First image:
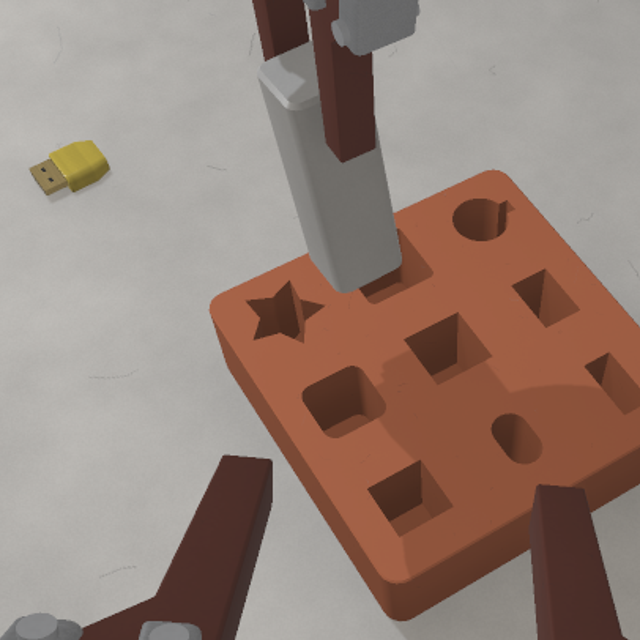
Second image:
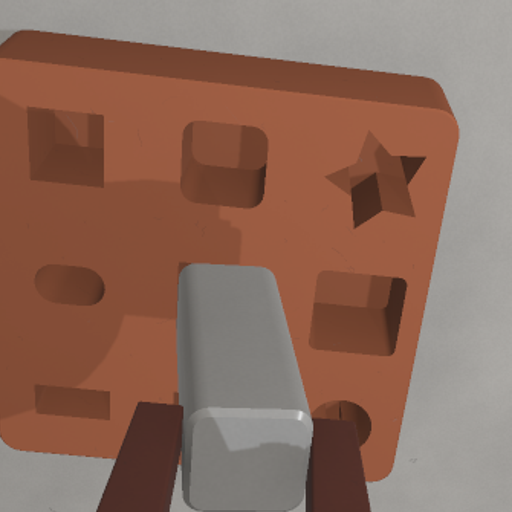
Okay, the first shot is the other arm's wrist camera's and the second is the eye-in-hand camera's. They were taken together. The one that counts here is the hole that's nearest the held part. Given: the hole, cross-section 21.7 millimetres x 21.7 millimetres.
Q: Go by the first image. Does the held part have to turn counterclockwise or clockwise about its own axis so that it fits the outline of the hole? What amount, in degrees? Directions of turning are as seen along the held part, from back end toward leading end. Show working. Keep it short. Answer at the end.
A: Across its leading end, its midline runs from (327, 275) to (385, 245)
Matched to the hole, that would run from (327, 275) to (385, 245)
So it's rolled about 0°
=> 0°
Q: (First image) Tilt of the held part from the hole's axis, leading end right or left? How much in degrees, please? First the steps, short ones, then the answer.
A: Leading end at (356, 260)
50 mm back along its center line: (319, 106)
If it were straight, that would be at (340, 119)
The difference has a component of 19.5 px left
At about 4.35 px/mm, that's 19.5 / 4.35 = 4.5 mm
Its back end leans asin(4.5 / 50) = 5° that way, so its leading end points right
=> right, 5°
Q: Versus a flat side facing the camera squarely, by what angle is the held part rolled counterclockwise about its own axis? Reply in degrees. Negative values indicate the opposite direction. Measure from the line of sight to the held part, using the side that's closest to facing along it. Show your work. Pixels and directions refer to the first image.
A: Across its leading end, its midline runs from (327, 275) to (385, 245)
Square to the camera, that would run from (323, 268) to (389, 253)
So it's rolled about 20° counterclockwise
=> 20
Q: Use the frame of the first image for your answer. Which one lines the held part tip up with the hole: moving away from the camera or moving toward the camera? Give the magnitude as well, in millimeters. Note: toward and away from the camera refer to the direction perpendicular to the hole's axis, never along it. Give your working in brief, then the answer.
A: The first image: leading end at (356, 260), hole at (343, 401)
The second image: leading end at (225, 307), hole at (223, 165)
Let g be the gap along the axis, d the offset away from the first image's camera, and s the offset to the right in the first image
s ≈ 8.9 mm
In the first image it looks 37.2 mm out along the axis: 0.54 g + 0.84 d - 0.02 s = 37.2
In the second image it looks 6.6 mm across the axis (right is positive): 0.96 d - 0.27 s = 6.6
Solving: g = 54.6 mm, d = 9.4 mm
=> toward, 9.4 mm
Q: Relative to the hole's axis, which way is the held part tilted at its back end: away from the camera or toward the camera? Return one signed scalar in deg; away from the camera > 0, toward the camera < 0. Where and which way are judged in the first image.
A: 6
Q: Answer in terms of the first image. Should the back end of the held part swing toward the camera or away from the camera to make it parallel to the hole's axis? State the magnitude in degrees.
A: toward, 6°
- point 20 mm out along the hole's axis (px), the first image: (338, 365)
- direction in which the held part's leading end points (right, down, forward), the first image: [0.07, 0.54, 0.84]
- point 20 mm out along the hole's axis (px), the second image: (217, 193)
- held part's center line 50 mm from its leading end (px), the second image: (242, 432)
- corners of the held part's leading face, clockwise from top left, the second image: (184, 265), (271, 269), (263, 346), (180, 343)
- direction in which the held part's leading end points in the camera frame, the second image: [-0.14, -0.52, 0.84]
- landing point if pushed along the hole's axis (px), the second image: (240, 211)
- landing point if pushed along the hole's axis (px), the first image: (368, 373)
